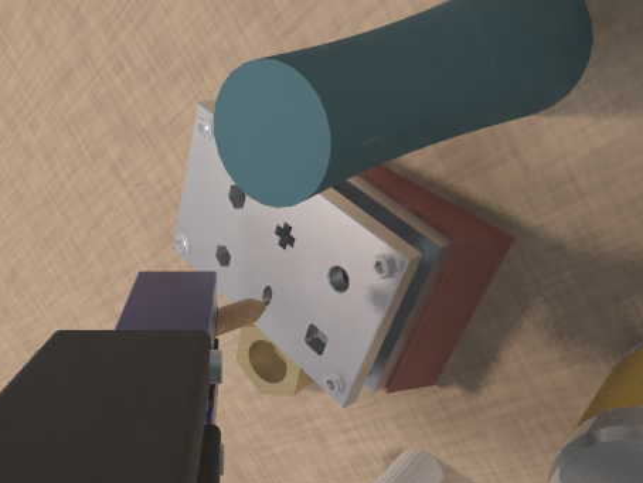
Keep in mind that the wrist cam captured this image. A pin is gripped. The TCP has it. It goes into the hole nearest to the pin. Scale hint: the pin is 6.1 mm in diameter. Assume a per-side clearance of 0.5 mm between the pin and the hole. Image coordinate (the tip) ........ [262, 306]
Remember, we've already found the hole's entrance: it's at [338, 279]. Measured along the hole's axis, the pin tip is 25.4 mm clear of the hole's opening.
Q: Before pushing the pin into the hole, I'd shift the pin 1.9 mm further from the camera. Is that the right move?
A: No. That move goes the wrong way. Move the pin 1.9 mm nearer to the camera. Then push it straight in.
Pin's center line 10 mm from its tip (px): [230, 317]
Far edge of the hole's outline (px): [329, 282]
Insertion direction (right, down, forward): [0.75, -0.30, 0.59]
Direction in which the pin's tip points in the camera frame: [0.75, -0.30, 0.59]
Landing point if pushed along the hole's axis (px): [332, 279]
